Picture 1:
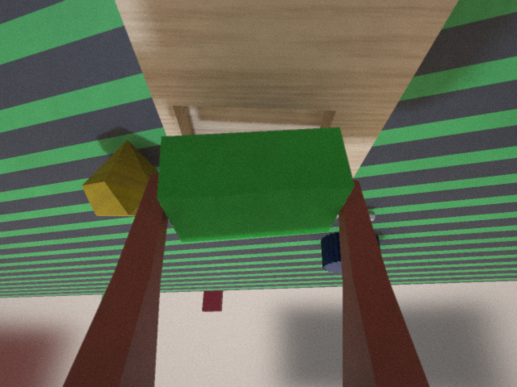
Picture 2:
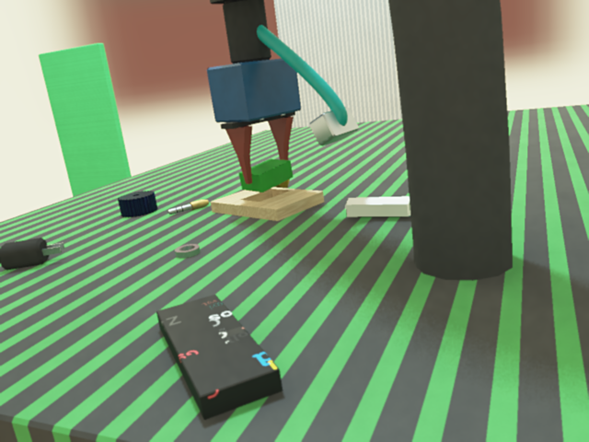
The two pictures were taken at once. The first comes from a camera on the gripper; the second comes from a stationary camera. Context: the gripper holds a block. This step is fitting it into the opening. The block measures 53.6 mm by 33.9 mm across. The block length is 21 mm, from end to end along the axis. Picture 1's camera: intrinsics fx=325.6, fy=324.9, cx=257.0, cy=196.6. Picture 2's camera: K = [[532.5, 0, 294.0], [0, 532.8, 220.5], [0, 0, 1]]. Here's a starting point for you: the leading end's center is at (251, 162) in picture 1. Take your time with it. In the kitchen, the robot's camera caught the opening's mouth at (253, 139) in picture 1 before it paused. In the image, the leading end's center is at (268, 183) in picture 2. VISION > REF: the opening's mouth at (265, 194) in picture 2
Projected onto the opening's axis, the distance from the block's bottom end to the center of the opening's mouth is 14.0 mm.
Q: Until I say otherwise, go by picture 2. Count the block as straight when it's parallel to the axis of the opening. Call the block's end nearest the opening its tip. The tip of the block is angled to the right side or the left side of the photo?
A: It is angled to the right side.
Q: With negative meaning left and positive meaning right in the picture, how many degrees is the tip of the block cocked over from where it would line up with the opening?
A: 3°
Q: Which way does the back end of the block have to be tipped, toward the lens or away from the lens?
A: Away from the lens
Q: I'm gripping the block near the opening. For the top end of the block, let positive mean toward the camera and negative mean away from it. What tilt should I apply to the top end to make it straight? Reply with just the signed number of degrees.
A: -6
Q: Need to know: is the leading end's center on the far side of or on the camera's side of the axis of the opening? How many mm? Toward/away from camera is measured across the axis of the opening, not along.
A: 4.0 mm to the camera's side
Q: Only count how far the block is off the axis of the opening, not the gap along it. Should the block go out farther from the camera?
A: Yes
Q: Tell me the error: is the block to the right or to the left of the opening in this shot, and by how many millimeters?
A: To the right, 4.4 millimeters
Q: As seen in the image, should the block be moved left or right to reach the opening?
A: Left
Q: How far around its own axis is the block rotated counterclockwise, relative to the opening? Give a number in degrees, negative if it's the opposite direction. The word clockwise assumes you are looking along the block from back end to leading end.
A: 0
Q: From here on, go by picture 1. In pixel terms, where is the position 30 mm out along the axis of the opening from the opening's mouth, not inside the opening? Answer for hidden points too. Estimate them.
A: (251, 211)
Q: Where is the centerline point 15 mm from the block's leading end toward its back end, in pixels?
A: (255, 200)
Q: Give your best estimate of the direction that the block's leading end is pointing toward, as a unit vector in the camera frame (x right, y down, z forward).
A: [-0.08, -0.88, 0.46]
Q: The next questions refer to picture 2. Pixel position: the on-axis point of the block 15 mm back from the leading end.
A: (265, 171)
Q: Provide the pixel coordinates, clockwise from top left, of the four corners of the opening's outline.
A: (239, 199), (271, 188), (291, 190), (259, 201)
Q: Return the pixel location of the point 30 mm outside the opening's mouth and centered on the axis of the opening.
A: (262, 170)
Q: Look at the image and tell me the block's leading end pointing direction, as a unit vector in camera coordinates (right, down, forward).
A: [0.16, 0.91, 0.37]
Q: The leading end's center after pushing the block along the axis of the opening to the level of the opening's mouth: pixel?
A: (269, 195)
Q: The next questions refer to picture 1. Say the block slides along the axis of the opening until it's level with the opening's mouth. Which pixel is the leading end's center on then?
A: (252, 129)
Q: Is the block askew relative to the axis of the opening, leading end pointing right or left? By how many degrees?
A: 6 degrees left
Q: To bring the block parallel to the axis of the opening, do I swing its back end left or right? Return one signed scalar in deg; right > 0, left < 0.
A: -6
